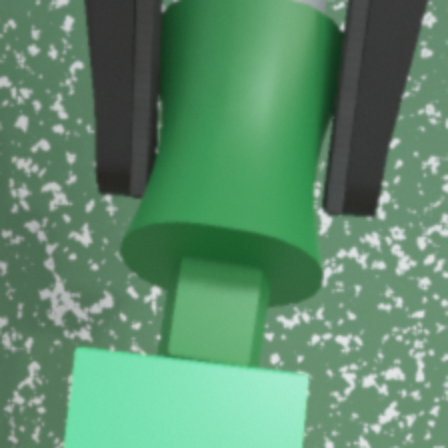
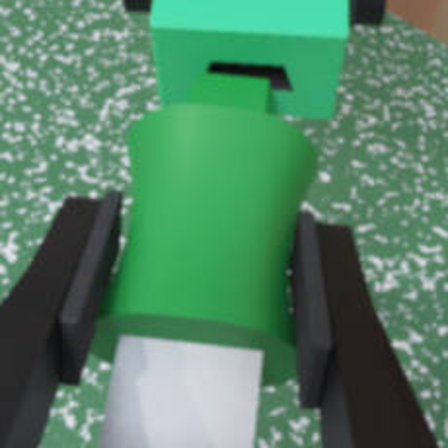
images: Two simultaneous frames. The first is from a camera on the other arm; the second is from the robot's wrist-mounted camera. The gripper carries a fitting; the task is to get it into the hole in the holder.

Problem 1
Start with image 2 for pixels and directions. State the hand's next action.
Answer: Swing the fitting's back end 2.4° right, pivoting on its leading end. Shift the fitting 1.9 mm right. Then slide it straight in.
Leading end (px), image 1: x=207, y=366
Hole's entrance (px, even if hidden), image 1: x=191, y=382
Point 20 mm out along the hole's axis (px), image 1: x=206, y=237
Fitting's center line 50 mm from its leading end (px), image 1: x=259, y=15
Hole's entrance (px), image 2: x=247, y=76
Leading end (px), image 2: x=233, y=86
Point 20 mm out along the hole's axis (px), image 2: x=237, y=184
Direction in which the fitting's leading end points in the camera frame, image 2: [0.12, -0.87, 0.48]
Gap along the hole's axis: 2.3 mm
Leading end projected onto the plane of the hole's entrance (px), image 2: x=234, y=75
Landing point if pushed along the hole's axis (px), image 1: x=205, y=383
